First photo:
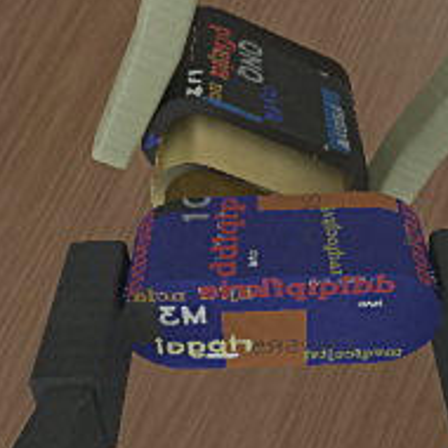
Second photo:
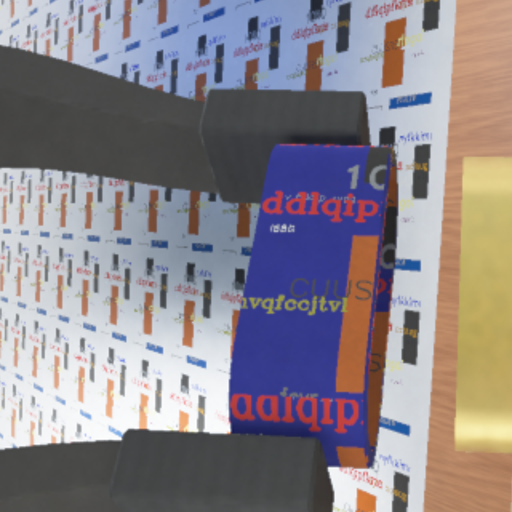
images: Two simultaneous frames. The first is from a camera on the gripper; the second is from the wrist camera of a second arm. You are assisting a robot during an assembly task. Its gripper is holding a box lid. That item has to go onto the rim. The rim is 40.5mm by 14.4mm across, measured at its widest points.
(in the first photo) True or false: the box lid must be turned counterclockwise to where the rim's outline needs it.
False

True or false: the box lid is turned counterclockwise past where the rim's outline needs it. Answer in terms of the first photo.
True

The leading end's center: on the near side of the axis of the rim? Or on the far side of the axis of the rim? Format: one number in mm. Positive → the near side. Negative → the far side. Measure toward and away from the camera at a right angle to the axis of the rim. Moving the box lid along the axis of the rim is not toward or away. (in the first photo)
5.5

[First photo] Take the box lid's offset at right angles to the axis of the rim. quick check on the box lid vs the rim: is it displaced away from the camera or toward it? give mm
toward the camera, 5.5 mm
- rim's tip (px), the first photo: [259, 219]
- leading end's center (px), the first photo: [278, 238]
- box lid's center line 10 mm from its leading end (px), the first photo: [280, 288]
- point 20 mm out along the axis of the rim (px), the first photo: [261, 313]
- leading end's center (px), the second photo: [384, 299]
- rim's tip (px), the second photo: [459, 303]
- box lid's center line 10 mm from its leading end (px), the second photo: [309, 296]
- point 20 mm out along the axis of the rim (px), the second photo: [316, 299]
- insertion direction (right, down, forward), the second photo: [1.00, 0.03, -0.09]
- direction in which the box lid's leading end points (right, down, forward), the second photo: [0.99, 0.04, -0.10]
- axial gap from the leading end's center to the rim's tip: 9.9 mm
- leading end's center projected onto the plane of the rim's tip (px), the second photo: [459, 301]
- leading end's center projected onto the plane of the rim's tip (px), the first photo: [276, 195]
